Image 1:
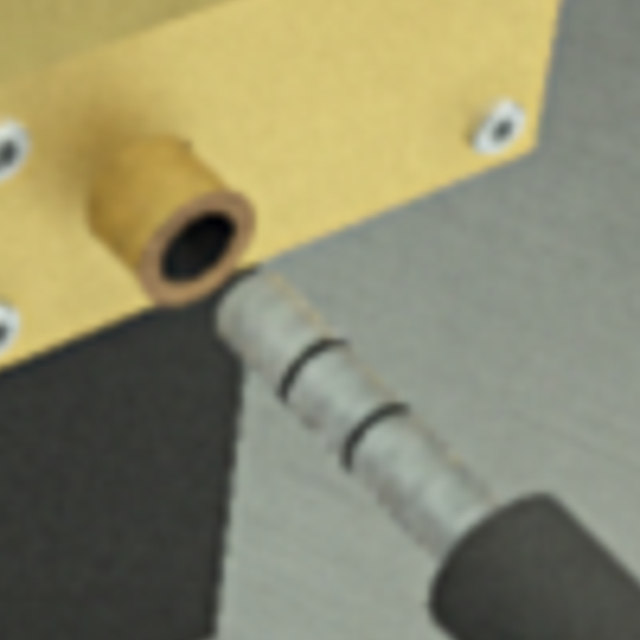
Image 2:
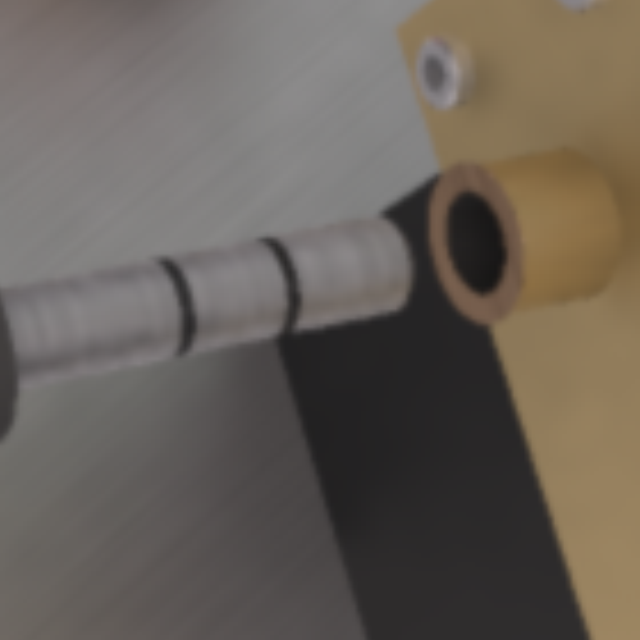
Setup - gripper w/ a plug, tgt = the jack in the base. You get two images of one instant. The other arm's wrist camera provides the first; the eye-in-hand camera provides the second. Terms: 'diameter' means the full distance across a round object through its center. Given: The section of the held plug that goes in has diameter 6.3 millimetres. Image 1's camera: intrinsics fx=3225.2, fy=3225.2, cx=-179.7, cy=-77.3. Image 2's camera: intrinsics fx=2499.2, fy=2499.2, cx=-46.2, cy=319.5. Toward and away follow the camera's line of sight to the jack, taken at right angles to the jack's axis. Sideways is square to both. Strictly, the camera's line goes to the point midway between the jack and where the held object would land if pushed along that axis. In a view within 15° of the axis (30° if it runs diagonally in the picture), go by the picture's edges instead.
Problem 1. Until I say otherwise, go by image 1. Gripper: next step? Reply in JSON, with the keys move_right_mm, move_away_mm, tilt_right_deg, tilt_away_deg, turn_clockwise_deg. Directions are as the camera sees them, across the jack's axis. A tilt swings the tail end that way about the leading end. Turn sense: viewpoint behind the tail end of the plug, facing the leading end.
{"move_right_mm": 0.2, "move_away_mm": -0.3, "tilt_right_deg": 0, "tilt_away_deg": 0, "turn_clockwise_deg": 0}
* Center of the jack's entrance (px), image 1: (197, 247)
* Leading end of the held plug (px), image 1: (243, 298)
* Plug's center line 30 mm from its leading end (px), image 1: (497, 562)
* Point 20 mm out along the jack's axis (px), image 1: (355, 412)
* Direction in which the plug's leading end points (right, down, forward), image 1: [-0.49, -0.52, 0.70]
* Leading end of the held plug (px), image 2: (395, 261)
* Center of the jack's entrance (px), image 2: (475, 243)
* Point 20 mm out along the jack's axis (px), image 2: (209, 296)
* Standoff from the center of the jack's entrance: 0.61 cm
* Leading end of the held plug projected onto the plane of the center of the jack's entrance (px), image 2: (473, 245)
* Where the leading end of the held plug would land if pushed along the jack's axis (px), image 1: (197, 250)
